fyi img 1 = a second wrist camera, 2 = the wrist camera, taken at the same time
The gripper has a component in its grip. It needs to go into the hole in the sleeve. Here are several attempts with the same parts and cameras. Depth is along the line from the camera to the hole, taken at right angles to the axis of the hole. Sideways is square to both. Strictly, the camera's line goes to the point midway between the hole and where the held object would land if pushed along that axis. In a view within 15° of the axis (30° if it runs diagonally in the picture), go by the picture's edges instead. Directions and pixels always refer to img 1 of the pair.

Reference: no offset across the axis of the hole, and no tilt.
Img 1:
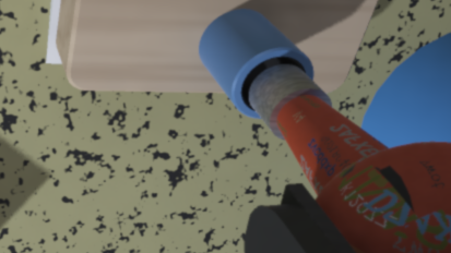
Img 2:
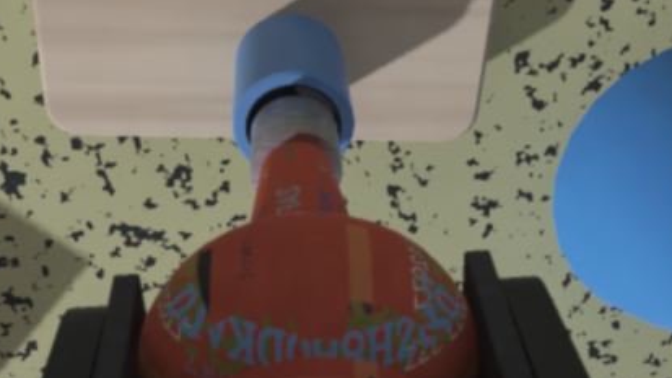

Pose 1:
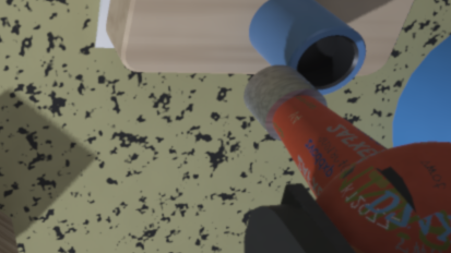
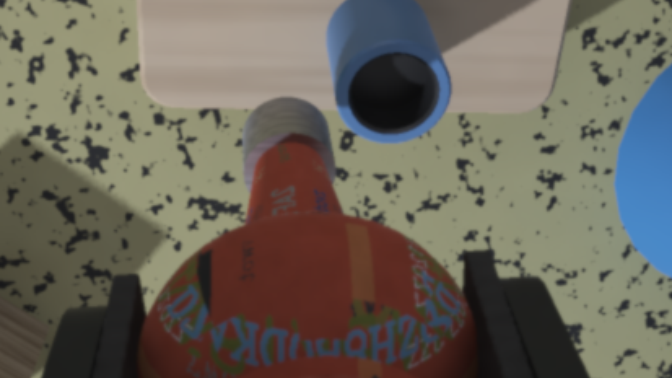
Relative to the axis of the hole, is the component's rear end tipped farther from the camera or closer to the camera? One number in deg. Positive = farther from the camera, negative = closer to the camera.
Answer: 0.7
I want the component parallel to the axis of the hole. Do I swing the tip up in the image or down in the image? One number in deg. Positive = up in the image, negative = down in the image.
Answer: 0.7
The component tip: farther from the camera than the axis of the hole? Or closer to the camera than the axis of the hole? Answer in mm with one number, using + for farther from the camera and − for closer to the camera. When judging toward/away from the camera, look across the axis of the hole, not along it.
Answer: -10.5
